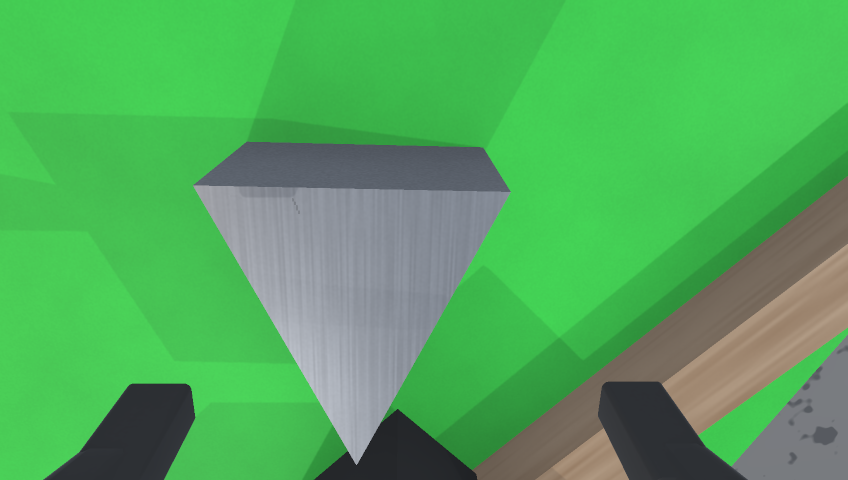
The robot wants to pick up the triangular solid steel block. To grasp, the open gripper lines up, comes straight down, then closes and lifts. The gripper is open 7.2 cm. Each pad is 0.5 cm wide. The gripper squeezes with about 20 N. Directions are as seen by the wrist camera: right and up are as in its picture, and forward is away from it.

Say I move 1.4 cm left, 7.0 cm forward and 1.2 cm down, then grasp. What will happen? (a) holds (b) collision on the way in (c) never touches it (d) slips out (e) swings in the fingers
d

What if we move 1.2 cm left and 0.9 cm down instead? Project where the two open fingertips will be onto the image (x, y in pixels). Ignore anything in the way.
(127, 454) and (533, 450)

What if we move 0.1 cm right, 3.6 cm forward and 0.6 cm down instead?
(258, 384) and (561, 383)
